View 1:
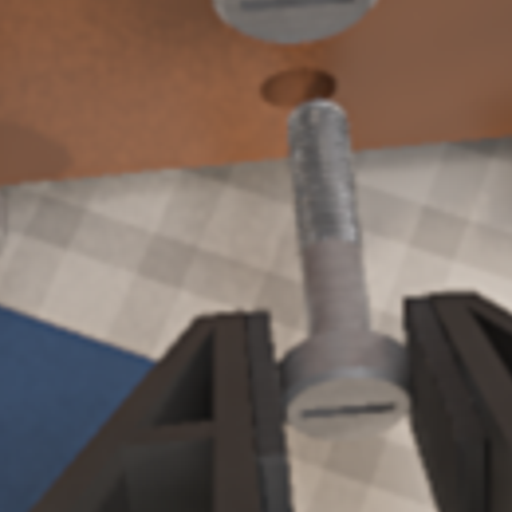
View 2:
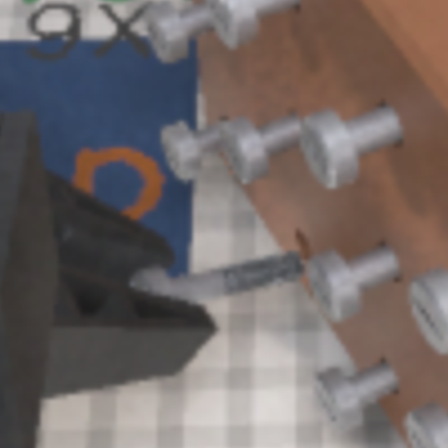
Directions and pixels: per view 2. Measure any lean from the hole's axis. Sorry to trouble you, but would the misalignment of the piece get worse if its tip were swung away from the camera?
Yes

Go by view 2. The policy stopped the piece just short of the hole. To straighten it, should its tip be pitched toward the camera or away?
Its tip should be pitched toward the camera.

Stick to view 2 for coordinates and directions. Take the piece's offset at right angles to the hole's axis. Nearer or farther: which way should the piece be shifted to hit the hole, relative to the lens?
Nearer

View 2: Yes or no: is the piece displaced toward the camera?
No

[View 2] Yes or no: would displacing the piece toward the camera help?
Yes

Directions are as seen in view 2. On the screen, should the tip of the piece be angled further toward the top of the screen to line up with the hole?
Yes

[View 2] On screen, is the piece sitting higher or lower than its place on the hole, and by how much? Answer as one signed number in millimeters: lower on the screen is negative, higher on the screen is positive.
-2.5 mm

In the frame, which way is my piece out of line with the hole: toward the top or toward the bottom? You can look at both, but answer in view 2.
bottom

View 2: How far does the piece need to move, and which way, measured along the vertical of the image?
2.5 mm toward the top
